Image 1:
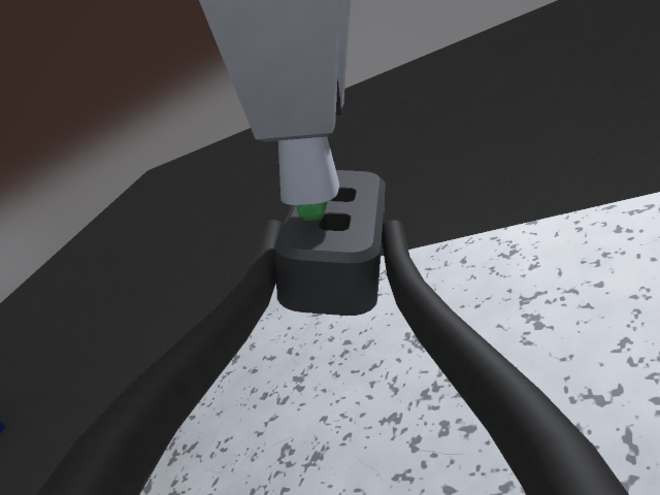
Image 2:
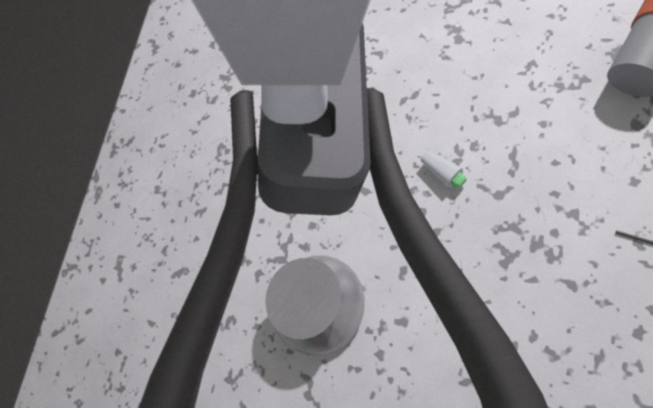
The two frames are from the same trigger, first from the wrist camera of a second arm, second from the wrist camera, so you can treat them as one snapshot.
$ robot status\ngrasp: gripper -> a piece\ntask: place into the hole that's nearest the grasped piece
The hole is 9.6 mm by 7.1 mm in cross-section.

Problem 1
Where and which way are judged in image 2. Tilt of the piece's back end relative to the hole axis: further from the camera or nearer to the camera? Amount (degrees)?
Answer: 1 deg nearer

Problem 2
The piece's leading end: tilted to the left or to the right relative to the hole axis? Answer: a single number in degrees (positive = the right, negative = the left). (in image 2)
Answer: +7

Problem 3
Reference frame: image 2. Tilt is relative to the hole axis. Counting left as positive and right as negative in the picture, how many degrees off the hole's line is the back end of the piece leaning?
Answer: 7°

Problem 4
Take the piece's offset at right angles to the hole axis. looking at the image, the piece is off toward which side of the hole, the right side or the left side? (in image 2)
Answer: the left side

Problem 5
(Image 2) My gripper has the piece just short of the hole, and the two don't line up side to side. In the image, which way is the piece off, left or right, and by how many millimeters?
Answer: Left, 5 mm

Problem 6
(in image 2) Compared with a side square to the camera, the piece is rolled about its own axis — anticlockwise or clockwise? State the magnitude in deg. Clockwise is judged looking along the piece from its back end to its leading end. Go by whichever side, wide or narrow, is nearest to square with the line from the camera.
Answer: 6 deg clockwise

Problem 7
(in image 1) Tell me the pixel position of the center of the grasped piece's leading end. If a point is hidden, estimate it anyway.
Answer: [314, 214]

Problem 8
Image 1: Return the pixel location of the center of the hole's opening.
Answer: [335, 221]

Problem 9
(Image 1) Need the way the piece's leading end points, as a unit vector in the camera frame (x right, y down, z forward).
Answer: [0.13, 0.87, 0.47]

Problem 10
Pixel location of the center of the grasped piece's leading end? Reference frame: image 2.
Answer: [296, 110]

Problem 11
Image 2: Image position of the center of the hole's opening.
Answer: [319, 117]

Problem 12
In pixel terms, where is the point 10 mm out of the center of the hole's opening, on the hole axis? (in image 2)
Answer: [325, 89]

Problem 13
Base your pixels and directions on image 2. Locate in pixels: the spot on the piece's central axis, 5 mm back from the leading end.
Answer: [294, 96]

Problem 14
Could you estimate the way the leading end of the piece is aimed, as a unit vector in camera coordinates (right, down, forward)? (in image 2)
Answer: [0.00, 0.41, 0.91]

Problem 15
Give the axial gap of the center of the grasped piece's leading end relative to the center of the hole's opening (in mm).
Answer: 1

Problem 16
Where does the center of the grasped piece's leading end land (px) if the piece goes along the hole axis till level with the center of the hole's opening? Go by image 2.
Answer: [295, 114]

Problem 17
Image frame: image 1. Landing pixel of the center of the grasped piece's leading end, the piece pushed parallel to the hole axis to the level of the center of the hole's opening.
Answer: [314, 219]

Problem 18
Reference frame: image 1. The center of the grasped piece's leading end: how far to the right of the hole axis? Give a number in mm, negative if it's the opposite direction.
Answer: -5
